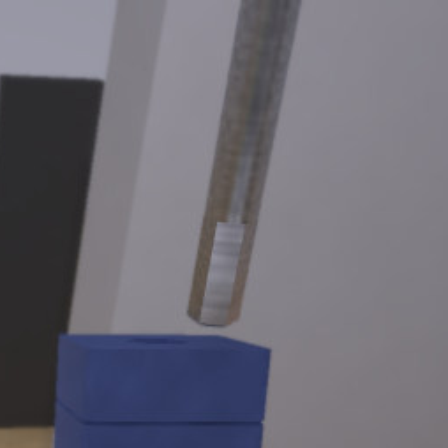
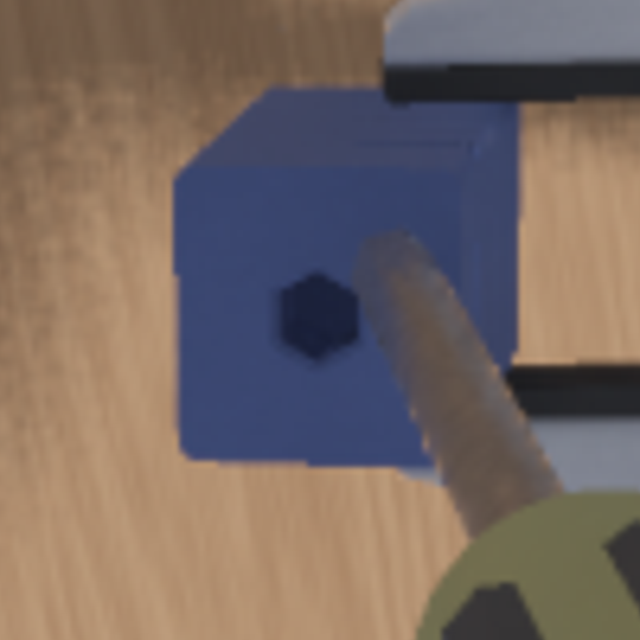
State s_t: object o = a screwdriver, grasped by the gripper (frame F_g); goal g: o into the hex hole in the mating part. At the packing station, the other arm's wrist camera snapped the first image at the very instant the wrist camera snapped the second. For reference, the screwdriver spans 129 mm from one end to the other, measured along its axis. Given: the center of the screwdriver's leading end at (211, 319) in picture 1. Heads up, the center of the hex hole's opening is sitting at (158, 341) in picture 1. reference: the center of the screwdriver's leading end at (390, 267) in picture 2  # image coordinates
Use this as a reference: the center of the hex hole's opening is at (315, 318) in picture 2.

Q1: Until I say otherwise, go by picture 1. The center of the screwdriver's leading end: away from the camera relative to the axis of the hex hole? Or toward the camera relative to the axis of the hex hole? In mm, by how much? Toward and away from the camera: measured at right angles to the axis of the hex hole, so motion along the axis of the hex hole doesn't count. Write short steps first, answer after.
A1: Picture 1: tip at (211, 319), hex hole at (158, 341)
Picture 2: tip at (390, 267), hex hole at (315, 318)
Let g be the gap along the axis, d the offset away from picture 1's camera, and s the offset to the right in picture 1
s ≈ 5.0 mm
In picture 1 it looks 2.2 mm out along the axis: 1.0 g + 0.08 d = 2.2
In picture 2 it looks 1.5 mm across the axis (right is positive): -0.93 d - 0.37 s = 1.5
Solving: g = 2.5 mm, d = -3.6 mm
Final answer: 3.6 mm toward
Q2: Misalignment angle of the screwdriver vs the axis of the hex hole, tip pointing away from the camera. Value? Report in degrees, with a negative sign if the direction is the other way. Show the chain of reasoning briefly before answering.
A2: If it were straight, the screwdriver would be seen about 86° from end-on
It's seen about 70° from end-on
Its back end leans 86 - 70 = 16° toward the camera, so its tip points away from the camera
Final answer: 16
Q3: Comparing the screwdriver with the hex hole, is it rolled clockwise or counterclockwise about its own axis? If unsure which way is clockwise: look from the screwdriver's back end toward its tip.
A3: clockwise
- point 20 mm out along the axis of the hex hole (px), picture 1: (172, 133)
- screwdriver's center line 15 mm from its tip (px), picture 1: (241, 160)
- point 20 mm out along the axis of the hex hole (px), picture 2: (242, 410)
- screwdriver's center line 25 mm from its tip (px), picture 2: (447, 379)
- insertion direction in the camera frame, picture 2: [0.29, -0.42, 0.86]
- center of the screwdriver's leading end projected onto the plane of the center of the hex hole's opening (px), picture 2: (398, 256)
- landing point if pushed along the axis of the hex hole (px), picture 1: (209, 346)
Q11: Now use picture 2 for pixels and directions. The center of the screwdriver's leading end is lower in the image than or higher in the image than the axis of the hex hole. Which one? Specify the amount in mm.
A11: 4.0 mm higher
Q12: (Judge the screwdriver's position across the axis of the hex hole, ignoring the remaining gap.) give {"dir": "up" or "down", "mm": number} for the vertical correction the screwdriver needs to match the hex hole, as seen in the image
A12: {"dir": "down", "mm": 4.0}
